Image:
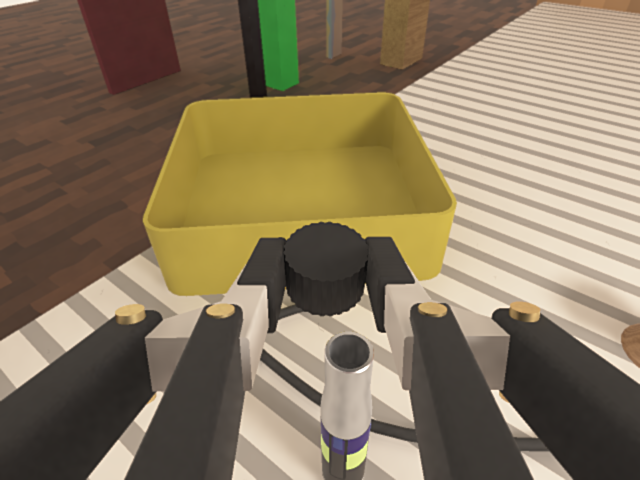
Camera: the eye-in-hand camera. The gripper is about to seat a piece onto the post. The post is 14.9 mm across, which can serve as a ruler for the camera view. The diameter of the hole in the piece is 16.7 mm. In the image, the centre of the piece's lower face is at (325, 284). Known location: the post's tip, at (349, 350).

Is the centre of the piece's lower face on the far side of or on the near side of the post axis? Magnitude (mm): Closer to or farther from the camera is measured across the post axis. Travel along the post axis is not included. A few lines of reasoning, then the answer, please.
Bottom at (325, 284), post at (349, 350)
Gap along the axis ≈ 21.5 mm
Pushed straight on, it lands at (325, 332)
Its miss has a component of 18.1 px to the far side
Scale that way ≈ 2.73 px/mm
Offset = 18.1 / 2.73 = 6.6 mm
Final answer: Far side, 6.6 mm
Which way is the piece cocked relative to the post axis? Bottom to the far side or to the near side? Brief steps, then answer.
If it were straight, the piece would be seen about 43° from end-on
It's seen about 41° from end-on
Its back end leans 43 - 41 = 2° to the near side, so its bottom points to the far side
Final answer: Far side
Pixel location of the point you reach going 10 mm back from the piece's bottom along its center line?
(326, 259)
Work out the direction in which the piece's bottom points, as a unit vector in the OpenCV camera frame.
[-0.01, 0.73, 0.69]
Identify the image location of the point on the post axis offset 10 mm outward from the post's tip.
(350, 330)
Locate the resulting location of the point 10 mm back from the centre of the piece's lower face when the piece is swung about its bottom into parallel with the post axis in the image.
(324, 258)
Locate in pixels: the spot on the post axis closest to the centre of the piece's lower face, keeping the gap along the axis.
(351, 303)
